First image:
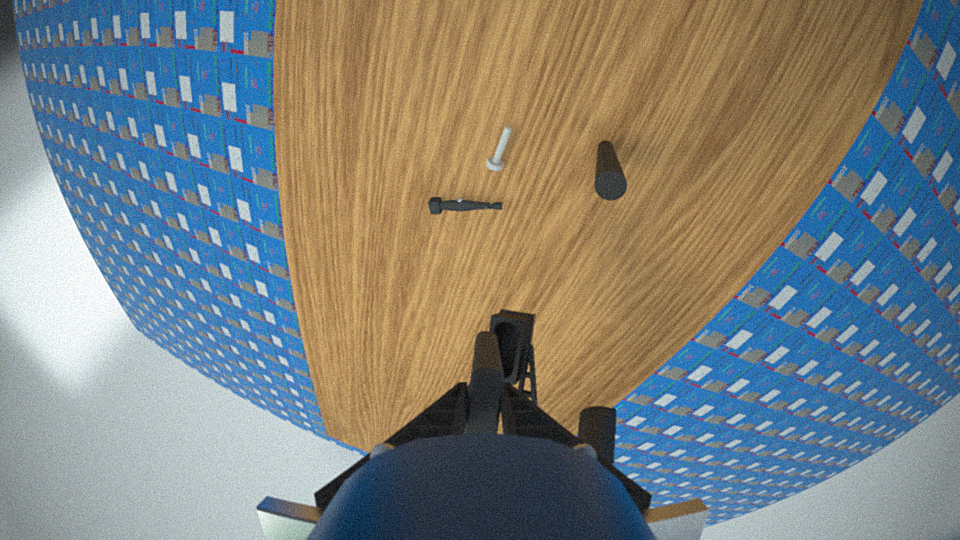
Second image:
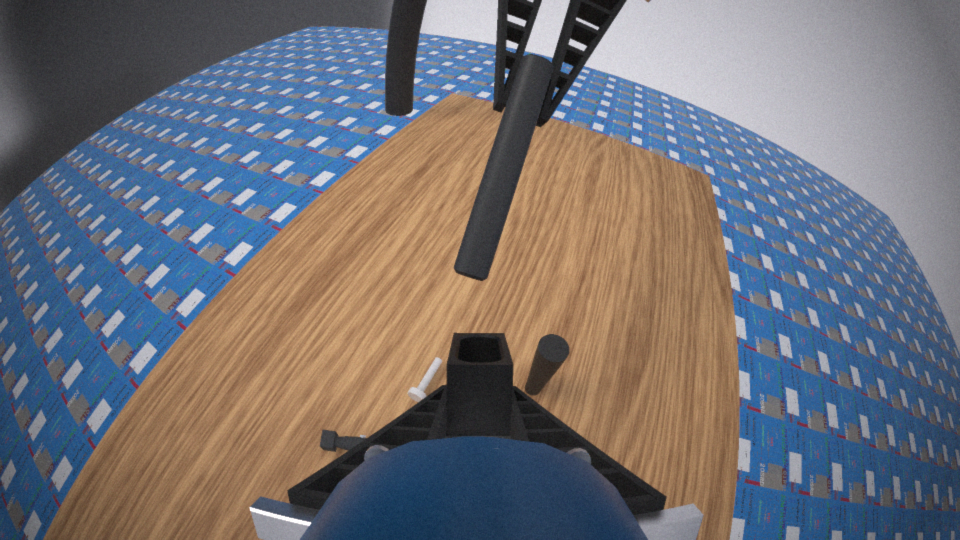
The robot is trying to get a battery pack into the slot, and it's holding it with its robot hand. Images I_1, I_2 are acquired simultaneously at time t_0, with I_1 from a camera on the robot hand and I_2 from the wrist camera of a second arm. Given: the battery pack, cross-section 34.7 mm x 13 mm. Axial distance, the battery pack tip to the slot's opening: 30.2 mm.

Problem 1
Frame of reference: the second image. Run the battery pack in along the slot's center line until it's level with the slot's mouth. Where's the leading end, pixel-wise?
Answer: [468, 346]
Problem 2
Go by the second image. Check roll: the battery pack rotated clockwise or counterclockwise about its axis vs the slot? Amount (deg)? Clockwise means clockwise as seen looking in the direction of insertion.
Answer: 1 degree counterclockwise
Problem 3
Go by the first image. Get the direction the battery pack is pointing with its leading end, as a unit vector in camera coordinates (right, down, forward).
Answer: [0.03, 0.00, 1.00]
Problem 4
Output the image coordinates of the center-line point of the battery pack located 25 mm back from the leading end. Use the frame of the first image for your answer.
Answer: [483, 369]
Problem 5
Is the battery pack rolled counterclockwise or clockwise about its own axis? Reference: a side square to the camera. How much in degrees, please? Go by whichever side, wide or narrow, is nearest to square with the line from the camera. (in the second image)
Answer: 2 degrees counterclockwise
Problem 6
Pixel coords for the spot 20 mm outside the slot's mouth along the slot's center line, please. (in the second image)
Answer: [480, 298]
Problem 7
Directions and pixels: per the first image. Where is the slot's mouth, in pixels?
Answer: [503, 350]
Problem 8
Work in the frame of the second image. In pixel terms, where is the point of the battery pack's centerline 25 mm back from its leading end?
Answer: [488, 213]
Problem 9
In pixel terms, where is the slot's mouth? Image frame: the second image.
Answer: [479, 346]
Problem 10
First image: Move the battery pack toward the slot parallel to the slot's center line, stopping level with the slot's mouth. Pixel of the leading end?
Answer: [496, 349]
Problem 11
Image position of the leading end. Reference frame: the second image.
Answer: [469, 273]
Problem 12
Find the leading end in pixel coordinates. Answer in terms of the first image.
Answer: [483, 358]
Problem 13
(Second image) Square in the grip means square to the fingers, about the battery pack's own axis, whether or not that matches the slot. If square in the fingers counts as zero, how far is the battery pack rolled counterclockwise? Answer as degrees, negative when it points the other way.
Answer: -6
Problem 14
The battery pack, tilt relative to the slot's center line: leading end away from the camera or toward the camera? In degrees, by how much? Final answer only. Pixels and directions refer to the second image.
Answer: 1 degree toward
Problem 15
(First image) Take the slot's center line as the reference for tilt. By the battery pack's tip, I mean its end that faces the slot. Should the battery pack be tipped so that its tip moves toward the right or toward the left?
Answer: Its tip should move toward the right.
